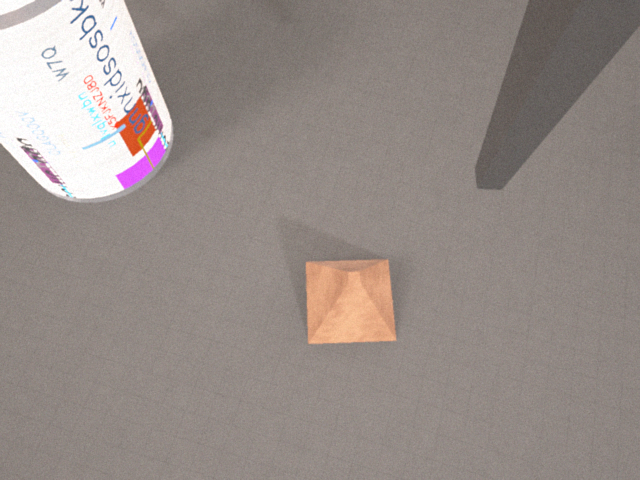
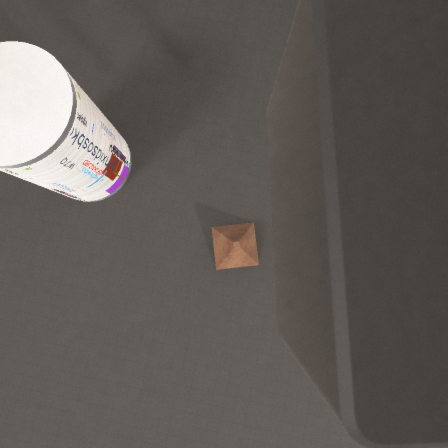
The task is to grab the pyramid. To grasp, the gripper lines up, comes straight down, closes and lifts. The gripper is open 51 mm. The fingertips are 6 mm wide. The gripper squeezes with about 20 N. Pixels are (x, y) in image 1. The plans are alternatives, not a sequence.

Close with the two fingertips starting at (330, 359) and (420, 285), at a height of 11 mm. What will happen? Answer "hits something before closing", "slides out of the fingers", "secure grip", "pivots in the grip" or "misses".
slides out of the fingers

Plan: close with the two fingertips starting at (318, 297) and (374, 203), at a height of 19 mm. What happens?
A finger catches its edge, and pushes it aside.
